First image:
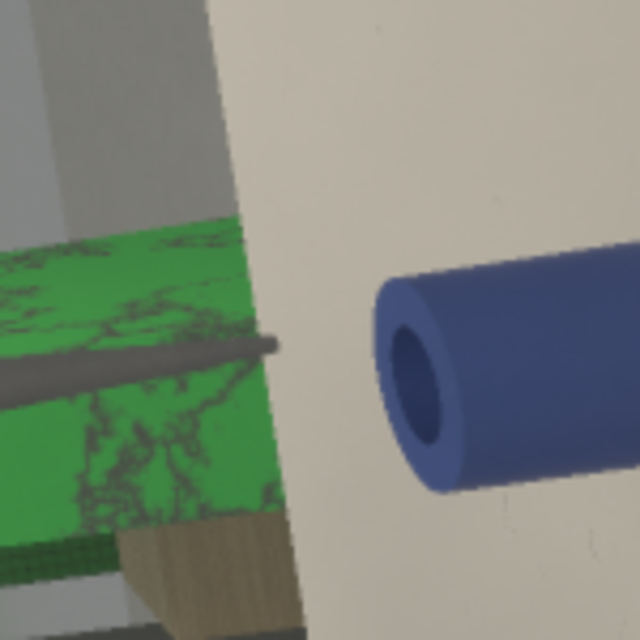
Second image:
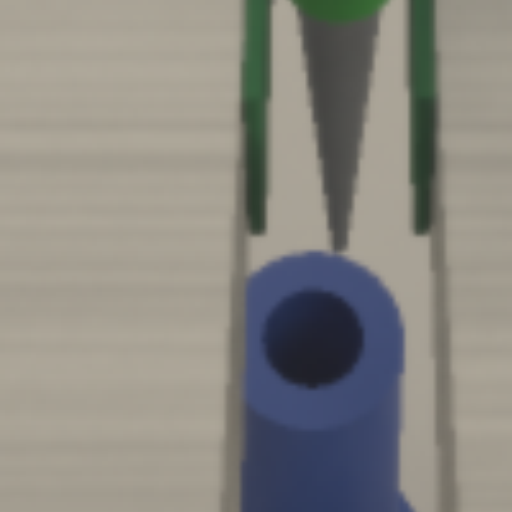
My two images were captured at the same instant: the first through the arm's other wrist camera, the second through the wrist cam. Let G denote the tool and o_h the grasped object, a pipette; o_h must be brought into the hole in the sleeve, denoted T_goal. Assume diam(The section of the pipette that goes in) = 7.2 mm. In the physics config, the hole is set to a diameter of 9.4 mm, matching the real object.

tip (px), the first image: [276, 343]
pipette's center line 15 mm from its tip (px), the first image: [82, 372]
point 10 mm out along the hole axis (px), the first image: [281, 404]
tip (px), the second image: [339, 246]
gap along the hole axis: 9 mm
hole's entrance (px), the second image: [312, 337]
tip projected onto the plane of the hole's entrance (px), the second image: [339, 295]
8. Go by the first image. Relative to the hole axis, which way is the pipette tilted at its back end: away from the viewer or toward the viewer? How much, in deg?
0.0 deg
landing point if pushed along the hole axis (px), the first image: [398, 325]
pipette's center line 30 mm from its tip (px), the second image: [339, 63]
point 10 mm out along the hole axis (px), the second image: [311, 285]
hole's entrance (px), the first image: [415, 384]
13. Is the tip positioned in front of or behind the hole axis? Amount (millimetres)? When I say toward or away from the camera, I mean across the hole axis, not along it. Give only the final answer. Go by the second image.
behind, 4 mm
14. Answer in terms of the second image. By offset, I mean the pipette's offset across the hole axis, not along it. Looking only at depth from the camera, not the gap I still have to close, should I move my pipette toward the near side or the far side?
Toward the near side.
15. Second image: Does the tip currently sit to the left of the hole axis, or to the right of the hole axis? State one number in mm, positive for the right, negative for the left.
2
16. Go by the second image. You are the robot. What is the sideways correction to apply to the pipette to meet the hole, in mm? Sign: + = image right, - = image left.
-2 mm
